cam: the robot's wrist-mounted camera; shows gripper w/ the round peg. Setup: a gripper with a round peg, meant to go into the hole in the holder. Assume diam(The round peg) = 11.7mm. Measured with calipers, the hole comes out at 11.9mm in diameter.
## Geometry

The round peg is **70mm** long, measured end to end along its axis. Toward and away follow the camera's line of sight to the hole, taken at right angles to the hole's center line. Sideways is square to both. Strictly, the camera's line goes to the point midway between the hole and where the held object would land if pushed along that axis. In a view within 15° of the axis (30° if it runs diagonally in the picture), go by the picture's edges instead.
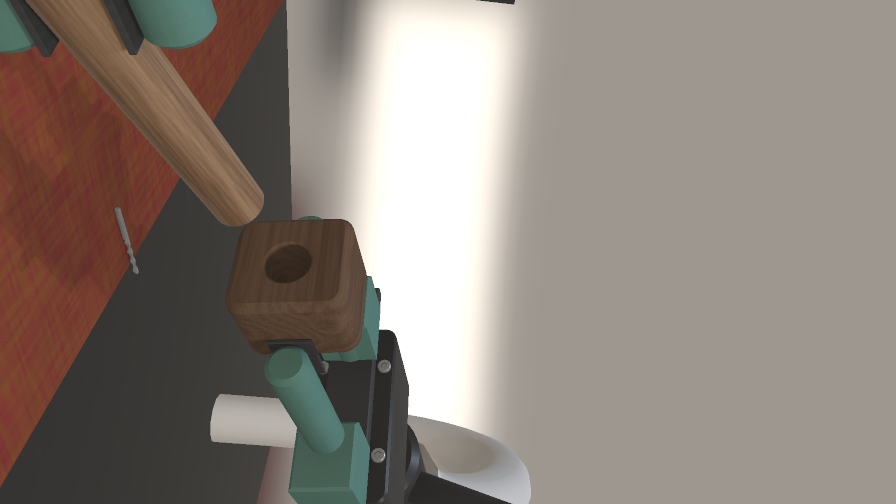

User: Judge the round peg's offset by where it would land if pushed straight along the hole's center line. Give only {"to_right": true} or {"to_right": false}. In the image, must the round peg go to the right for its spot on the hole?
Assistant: {"to_right": true}
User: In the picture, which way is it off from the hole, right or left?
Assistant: left
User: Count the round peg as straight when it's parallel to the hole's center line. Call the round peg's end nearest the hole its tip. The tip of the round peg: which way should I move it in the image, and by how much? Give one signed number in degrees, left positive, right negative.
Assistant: 8°
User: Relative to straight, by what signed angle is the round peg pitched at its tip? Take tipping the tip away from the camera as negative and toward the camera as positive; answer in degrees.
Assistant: -5°
